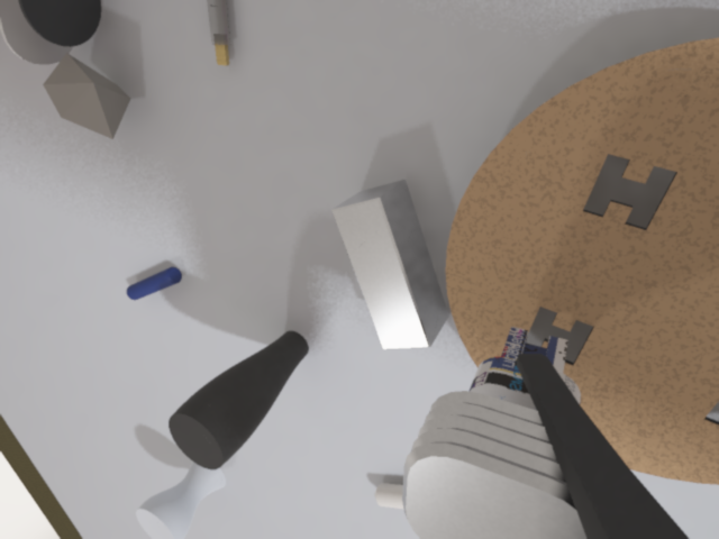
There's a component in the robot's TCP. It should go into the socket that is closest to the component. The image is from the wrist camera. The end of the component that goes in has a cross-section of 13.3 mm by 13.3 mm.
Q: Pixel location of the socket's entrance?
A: x=556, y=336
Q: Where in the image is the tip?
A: x=534, y=353
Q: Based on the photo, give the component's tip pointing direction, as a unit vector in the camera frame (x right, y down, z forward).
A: [0.44, -0.43, 0.79]
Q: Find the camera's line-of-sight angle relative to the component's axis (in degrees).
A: 36.0°
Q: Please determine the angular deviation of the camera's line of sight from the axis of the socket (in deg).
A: 33.0°
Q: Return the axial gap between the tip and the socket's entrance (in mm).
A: 11.1 mm
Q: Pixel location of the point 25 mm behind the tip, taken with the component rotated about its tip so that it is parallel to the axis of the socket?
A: x=516, y=420
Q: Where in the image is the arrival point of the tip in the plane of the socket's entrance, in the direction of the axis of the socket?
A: x=540, y=330
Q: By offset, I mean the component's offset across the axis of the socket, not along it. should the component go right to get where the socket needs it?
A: yes
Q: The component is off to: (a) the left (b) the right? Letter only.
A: a
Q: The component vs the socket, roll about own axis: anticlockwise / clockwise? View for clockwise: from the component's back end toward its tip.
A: Anticlockwise
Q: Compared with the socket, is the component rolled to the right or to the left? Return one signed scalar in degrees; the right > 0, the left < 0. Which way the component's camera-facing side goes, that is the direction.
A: -9.7
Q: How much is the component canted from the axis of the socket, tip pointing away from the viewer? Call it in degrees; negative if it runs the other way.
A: -0.5
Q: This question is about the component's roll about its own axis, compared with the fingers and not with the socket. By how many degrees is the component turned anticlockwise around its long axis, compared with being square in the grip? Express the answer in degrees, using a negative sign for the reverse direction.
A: 0.0
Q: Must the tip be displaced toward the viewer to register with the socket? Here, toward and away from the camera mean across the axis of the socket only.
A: No
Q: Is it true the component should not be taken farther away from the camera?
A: No
